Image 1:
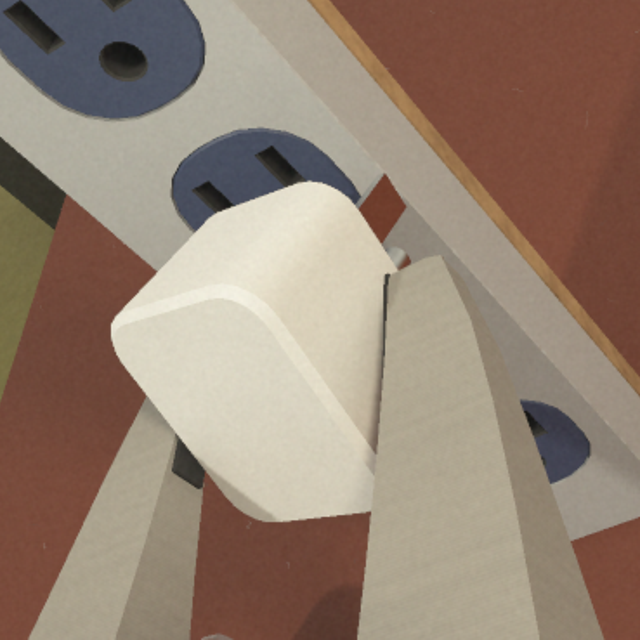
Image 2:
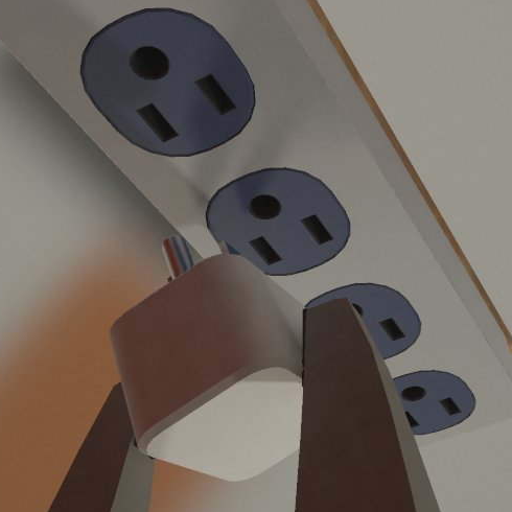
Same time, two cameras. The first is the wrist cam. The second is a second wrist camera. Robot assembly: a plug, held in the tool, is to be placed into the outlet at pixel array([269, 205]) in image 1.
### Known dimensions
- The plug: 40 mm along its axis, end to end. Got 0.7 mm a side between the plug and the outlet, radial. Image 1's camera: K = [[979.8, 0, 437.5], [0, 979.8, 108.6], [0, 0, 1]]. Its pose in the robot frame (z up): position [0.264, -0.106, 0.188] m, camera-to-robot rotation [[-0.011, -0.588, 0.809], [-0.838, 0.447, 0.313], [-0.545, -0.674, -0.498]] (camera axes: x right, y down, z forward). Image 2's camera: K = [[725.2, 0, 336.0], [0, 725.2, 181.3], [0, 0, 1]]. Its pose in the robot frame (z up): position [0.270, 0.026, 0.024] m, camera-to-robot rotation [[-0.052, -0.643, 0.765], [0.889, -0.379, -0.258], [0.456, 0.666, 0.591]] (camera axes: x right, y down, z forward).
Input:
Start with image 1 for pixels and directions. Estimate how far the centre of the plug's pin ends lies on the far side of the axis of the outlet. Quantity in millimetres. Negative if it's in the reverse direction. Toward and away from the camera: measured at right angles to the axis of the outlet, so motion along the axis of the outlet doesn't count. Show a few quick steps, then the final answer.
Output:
Image 1: leading end at [378, 227], outlet at [269, 205]
Image 2: leading end at [189, 254], outlet at [279, 225]
Let g be the gap along the axis, d the offset away from image 1's camera, and s the offset to the right in image 1
s ≈ 17.3 mm
In image 1 it looks 0.4 mm out along the axis: 0.67 g + 0.74 d - 0.06 s = 0.4
In image 2 it looks 5.9 mm out along the axis: 0.69 g - 0.71 d - 0.15 s = 5.9
Solving: g = 7.4 mm, d = -4.8 mm
=> -4.8
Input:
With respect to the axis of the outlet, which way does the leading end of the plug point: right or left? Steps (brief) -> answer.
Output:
Leading end at [378, 227]
30 mm back along its center line: [284, 362]
If it were straight, that would be at [369, 388]
The difference has a component of 87.5 px left
At about 7.83 px/mm, that's 87.5 / 7.83 = 11.2 mm
Its tail end leans asin(11.2 / 30) = 22° that way, so its leading end points right
=> right
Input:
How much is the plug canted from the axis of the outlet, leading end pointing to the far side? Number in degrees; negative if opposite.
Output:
+2
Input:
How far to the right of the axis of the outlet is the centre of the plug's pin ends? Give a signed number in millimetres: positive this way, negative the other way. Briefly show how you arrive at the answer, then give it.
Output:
Leading end at [378, 227], outlet at [269, 205]
Gap along the axis ≈ 7.4 mm
Pushed straight in, it lands at [380, 195]
Its miss has a component of 109.0 px right
Scale that way ≈ 6.31 px/mm
Offset = 109.0 / 6.31 = 17.3 mm
=> +17.3
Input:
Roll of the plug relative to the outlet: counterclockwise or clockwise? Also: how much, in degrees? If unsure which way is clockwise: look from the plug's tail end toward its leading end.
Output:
0 degrees
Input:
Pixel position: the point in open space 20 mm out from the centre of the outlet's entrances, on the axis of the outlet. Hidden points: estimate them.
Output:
[251, 298]
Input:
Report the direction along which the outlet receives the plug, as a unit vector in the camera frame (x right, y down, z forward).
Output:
[-0.01, -0.59, 0.81]
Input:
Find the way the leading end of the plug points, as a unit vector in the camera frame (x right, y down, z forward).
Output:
[0.35, -0.48, 0.80]
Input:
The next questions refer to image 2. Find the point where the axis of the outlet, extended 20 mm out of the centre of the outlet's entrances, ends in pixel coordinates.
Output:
[278, 298]
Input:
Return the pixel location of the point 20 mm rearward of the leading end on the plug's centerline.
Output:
[219, 334]
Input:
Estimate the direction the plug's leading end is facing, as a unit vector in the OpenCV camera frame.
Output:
[-0.40, -0.68, 0.62]
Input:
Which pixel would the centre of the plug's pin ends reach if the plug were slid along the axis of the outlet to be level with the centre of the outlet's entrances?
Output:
[193, 228]
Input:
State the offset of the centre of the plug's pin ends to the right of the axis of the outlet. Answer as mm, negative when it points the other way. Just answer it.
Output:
-17.7
